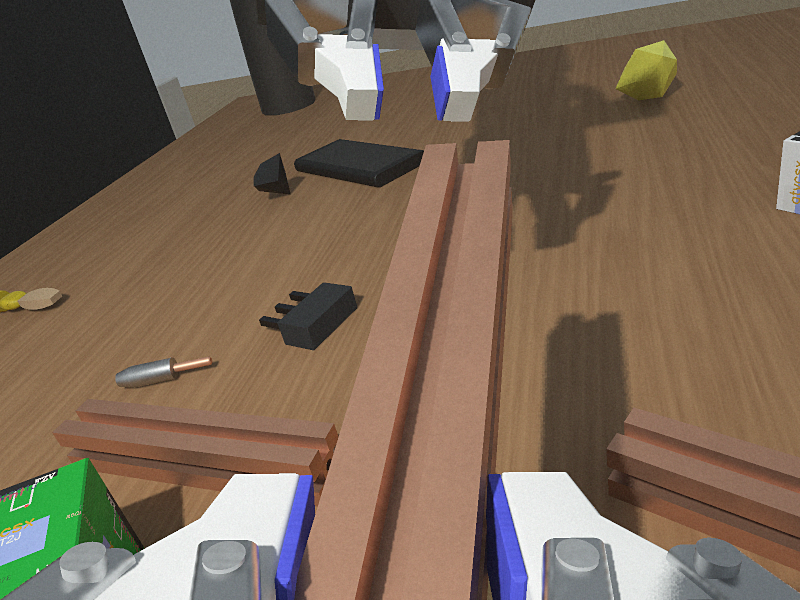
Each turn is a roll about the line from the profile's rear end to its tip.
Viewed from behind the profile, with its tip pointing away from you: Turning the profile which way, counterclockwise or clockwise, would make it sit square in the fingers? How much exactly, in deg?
clockwise, 8°

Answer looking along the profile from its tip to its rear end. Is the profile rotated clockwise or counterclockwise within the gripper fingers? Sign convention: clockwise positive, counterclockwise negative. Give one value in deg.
8

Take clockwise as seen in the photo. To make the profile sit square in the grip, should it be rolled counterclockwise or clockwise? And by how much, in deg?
clockwise, 8°
